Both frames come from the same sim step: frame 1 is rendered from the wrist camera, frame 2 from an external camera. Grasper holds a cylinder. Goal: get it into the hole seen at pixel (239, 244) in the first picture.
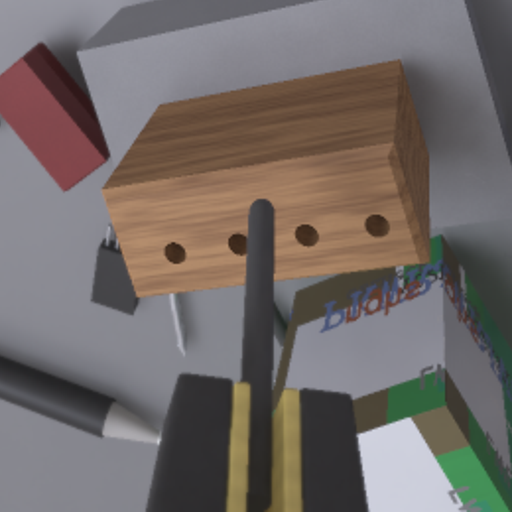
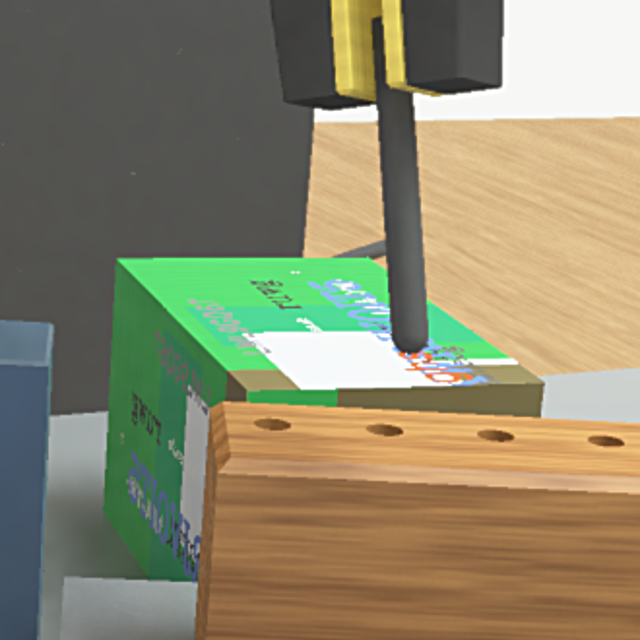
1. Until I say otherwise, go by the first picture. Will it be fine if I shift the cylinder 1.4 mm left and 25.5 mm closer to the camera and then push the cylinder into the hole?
No. That move goes the wrong way. Tilt the cylinder's back end 16 degrees left and 11 degrees closer to the camera, pivoting on its leading end. Shift the cylinder 1.4 mm left and 25.5 mm farther from the camera. Then push it straight in.
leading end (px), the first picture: (262, 201)
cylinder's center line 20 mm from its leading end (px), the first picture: (258, 321)
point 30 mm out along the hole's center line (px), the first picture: (191, 379)
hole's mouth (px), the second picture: (495, 435)
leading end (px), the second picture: (411, 354)
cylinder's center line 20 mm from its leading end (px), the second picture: (400, 190)
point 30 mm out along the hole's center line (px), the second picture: (520, 217)
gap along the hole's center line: 16.5 mm
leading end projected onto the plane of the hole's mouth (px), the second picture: (398, 480)
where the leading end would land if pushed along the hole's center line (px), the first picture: (281, 145)
